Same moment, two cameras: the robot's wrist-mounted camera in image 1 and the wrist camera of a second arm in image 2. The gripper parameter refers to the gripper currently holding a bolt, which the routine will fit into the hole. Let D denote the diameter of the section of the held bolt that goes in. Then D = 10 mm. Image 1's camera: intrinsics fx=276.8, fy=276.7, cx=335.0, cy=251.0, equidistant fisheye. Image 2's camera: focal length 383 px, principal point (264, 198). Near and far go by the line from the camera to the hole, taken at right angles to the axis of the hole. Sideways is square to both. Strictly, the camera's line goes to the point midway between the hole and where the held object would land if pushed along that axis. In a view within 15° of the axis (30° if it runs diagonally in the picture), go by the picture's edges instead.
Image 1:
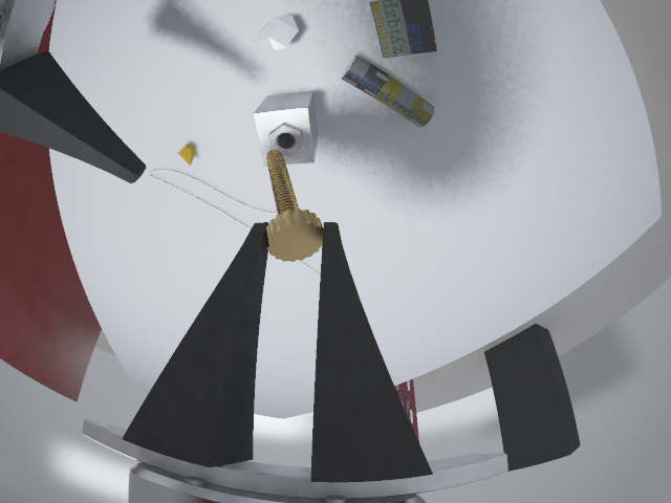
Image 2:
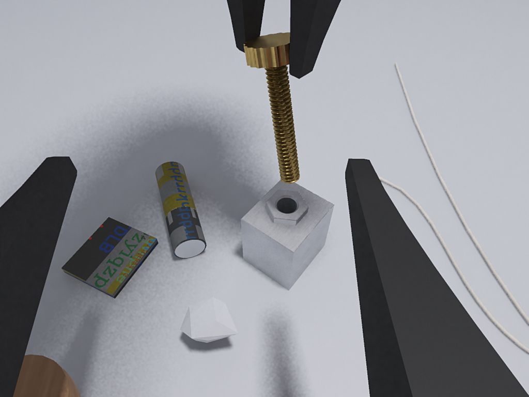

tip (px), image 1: (274, 156)
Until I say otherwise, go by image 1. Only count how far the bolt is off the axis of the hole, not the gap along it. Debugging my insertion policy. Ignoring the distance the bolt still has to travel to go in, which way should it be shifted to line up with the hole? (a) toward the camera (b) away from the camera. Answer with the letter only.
b
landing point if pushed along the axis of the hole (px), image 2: (287, 209)
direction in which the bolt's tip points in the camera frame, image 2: [0.15, 0.81, 0.56]
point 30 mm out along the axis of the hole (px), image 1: (277, 163)
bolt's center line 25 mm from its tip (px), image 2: (284, 133)
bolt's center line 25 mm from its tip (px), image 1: (280, 181)
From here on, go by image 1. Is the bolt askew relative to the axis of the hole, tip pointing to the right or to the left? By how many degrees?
18° left
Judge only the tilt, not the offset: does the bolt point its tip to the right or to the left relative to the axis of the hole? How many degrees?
18° left
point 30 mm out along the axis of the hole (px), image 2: (290, 166)
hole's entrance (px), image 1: (285, 141)
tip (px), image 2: (290, 178)
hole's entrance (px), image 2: (286, 204)
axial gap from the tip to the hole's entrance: 25 mm
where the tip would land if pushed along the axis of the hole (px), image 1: (281, 138)
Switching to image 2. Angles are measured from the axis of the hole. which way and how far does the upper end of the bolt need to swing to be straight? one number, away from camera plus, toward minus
-15°
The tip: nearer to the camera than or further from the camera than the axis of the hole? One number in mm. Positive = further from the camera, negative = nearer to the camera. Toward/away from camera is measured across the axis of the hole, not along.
-3
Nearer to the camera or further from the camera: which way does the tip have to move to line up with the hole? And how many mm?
3 mm further
